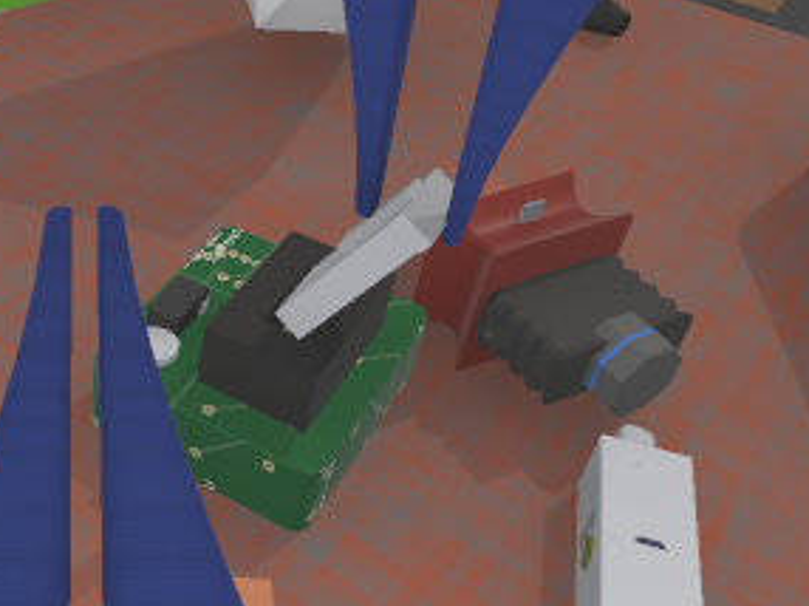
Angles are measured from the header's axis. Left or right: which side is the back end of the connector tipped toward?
Right
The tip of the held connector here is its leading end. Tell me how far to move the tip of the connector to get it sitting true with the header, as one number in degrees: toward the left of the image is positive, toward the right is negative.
-33°
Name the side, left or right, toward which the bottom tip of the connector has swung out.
left
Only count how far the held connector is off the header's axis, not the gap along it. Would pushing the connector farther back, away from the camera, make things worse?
No
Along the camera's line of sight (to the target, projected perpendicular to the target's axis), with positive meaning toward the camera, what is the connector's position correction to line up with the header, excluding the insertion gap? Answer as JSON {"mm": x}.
{"mm": -4.0}
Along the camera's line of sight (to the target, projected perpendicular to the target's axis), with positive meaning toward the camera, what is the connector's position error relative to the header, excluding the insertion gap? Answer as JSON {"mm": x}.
{"mm": 4.0}
